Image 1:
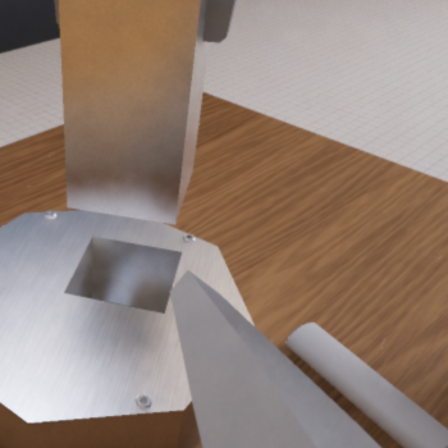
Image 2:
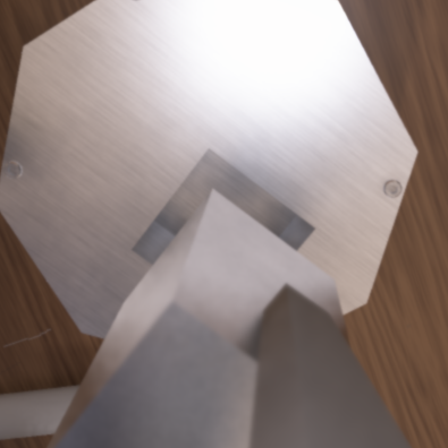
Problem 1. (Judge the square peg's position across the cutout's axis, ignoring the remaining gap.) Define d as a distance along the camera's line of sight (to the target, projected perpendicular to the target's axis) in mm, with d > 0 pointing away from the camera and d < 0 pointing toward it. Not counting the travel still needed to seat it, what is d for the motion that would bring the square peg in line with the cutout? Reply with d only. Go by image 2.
-2.2
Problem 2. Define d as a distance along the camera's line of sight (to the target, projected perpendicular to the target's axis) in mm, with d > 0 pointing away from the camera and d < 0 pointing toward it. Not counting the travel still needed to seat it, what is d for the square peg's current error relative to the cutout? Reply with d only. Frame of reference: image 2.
2.2
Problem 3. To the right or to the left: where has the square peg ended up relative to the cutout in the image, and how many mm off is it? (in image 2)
To the right, 4.6 mm
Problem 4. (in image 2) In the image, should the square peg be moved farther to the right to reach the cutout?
No
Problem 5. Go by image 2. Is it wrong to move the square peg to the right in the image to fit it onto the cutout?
Yes
